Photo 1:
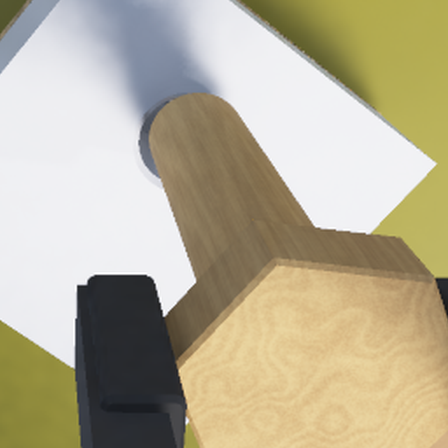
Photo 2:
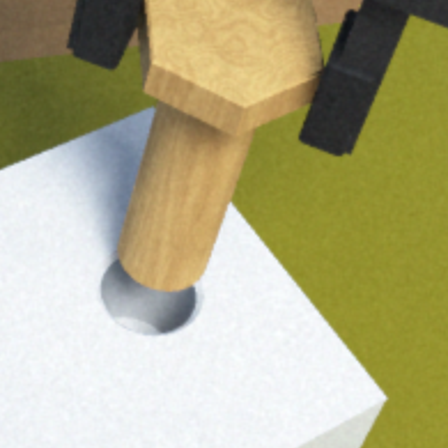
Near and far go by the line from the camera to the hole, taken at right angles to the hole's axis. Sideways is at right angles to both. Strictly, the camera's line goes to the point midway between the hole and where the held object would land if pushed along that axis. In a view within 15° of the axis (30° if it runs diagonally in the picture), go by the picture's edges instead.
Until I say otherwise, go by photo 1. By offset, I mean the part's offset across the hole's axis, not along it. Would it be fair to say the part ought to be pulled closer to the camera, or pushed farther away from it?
pushed

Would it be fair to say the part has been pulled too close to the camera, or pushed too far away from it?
pulled

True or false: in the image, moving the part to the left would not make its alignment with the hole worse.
True
